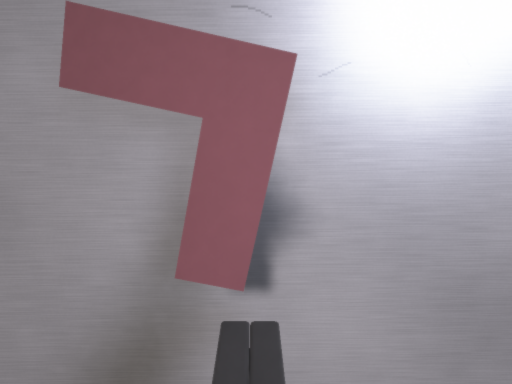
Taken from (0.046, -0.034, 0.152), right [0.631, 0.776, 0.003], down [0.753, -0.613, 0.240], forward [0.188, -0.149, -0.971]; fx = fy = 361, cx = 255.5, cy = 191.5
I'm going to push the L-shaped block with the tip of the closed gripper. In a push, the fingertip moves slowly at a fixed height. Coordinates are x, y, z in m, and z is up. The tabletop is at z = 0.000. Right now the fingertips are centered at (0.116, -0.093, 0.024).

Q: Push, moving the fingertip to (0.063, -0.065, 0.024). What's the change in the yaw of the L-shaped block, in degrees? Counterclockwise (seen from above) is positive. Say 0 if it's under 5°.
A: 0

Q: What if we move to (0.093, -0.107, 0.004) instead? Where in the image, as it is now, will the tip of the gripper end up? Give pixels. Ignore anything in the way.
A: (195, 292)
